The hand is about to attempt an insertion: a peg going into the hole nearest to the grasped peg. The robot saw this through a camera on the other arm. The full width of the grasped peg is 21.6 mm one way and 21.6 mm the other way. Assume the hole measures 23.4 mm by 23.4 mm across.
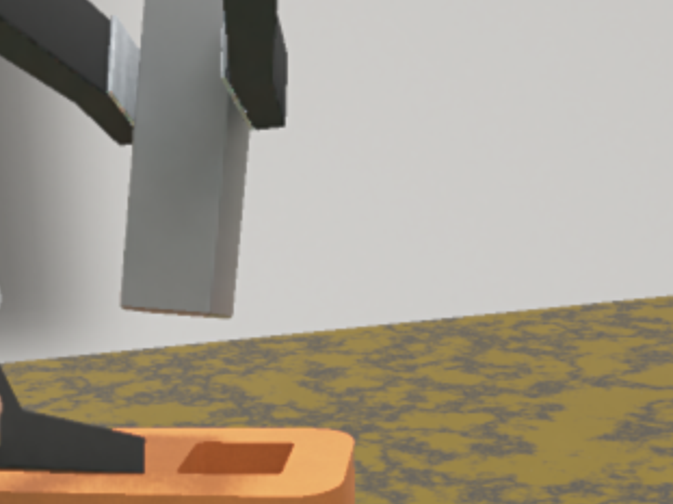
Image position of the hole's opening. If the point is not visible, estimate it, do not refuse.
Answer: [236, 457]
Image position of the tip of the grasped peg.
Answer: [177, 314]
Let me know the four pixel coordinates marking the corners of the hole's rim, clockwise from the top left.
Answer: [197, 441], [295, 442], [281, 475], [174, 473]
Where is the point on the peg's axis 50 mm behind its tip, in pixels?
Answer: [196, 92]
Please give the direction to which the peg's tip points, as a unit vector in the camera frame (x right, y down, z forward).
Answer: [-0.08, 0.99, 0.12]
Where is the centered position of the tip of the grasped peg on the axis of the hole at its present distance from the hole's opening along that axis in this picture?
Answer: [230, 326]
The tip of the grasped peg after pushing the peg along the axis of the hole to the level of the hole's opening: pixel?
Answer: [185, 437]
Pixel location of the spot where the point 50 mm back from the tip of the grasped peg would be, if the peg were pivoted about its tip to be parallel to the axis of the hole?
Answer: [162, 87]
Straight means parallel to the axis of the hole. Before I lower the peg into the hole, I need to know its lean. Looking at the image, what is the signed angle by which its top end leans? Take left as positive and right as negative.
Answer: -9°
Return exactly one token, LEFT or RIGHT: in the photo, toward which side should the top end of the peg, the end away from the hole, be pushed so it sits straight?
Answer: LEFT
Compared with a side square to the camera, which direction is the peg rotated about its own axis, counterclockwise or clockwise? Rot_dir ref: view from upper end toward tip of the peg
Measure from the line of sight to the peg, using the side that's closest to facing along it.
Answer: clockwise
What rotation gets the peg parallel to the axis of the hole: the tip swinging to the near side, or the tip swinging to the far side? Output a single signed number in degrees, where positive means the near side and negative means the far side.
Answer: -11
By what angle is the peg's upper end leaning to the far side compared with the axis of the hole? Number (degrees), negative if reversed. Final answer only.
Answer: +11
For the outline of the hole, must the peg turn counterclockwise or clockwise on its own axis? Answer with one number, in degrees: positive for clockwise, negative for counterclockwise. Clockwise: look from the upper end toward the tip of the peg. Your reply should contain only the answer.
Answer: -4
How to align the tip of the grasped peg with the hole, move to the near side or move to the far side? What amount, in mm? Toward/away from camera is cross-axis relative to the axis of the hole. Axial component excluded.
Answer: near side, 18.0 mm
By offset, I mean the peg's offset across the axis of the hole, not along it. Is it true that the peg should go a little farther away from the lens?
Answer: No
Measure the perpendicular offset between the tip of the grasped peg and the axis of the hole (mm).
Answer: 21.4 mm
